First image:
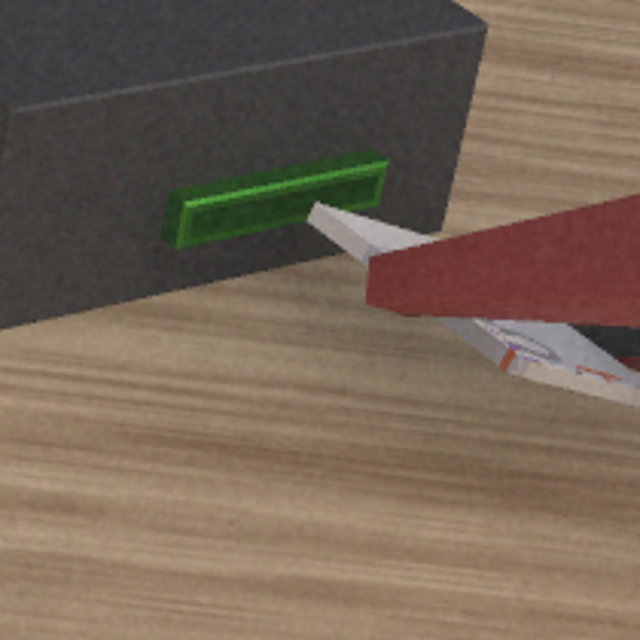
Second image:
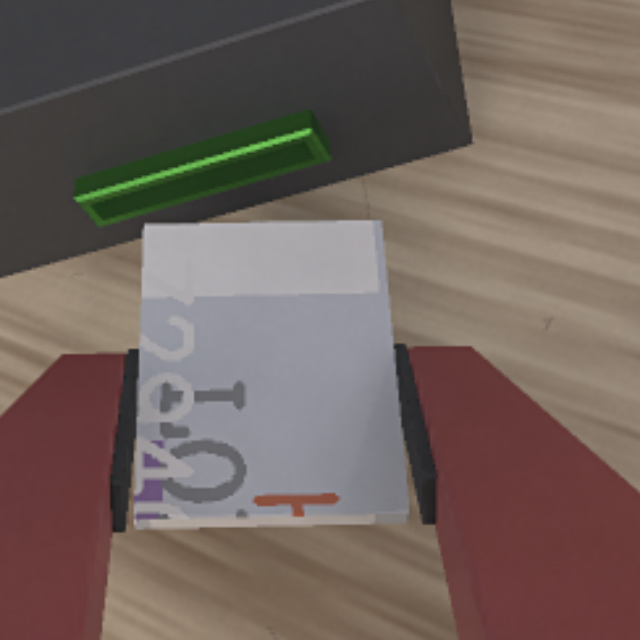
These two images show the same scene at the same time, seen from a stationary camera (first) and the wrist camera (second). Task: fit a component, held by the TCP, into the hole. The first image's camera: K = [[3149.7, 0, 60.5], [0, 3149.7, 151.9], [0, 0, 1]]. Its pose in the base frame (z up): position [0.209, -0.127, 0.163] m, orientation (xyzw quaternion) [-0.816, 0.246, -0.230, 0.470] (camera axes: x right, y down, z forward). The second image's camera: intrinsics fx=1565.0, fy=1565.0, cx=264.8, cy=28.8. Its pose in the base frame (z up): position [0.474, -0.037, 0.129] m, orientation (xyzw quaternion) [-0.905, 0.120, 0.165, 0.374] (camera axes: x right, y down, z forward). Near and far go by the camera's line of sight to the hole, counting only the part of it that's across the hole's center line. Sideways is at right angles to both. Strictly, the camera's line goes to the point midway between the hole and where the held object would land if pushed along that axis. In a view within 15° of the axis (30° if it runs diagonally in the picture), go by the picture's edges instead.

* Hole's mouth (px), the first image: (286, 206)
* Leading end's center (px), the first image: (383, 232)
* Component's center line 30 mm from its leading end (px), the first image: (577, 376)
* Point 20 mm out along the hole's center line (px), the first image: (407, 298)
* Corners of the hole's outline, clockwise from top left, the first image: (193, 212), (379, 174), (373, 199), (189, 239)
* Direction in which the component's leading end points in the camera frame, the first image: [-0.56, -0.45, 0.70]
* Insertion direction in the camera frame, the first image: [-0.56, -0.45, 0.70]
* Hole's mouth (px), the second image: (201, 182)
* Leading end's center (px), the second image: (262, 227)
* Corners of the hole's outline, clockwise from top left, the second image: (89, 204), (305, 141), (316, 159), (102, 220)
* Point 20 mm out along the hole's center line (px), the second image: (200, 342)
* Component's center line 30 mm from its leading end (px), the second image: (271, 500)
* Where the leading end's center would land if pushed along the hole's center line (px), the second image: (260, 165)
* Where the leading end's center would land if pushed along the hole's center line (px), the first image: (335, 197)
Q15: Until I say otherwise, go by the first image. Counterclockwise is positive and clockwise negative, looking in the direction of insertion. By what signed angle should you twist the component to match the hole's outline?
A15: +23°
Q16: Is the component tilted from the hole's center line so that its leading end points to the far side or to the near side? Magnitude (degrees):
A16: 0 degrees
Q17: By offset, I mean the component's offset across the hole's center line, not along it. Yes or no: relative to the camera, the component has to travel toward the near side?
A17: Yes
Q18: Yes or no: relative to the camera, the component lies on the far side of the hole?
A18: Yes
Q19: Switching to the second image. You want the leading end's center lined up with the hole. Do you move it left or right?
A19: Left
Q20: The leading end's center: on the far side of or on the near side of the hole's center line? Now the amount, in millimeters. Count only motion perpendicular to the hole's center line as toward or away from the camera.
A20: Near side, 2.5 mm
